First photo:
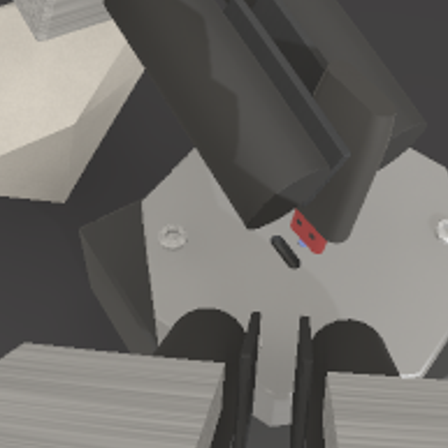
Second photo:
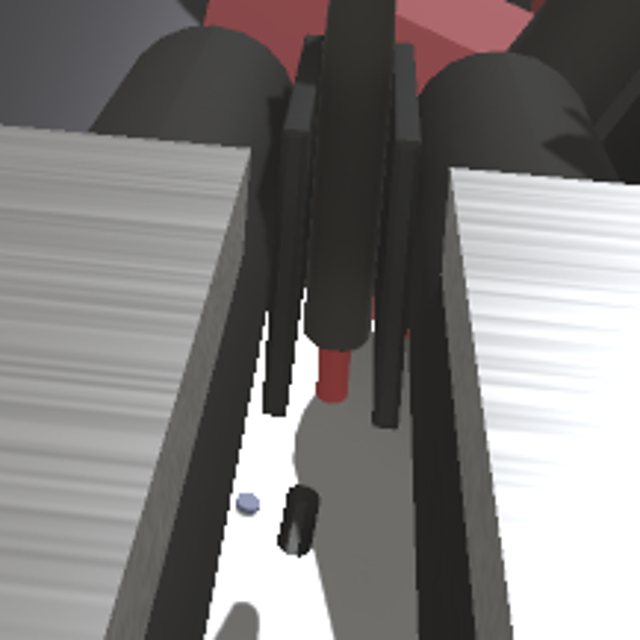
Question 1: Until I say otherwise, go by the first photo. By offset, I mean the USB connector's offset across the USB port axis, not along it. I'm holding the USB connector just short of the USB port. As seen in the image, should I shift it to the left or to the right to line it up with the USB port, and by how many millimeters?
To the left, 3 mm
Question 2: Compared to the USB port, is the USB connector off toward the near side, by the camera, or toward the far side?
Toward the near side, 3 mm.
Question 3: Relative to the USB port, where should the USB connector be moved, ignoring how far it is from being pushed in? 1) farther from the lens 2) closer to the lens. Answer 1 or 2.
1
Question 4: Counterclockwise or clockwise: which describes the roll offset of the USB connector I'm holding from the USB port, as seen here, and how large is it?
Counterclockwise, 4.1°.
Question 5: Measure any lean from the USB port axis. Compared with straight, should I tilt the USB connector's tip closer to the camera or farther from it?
Farther from the camera.
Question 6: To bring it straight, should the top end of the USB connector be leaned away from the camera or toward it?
Lean it 6.6 degrees toward the camera.
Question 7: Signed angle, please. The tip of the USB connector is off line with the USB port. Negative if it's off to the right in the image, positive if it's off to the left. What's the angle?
6.7°
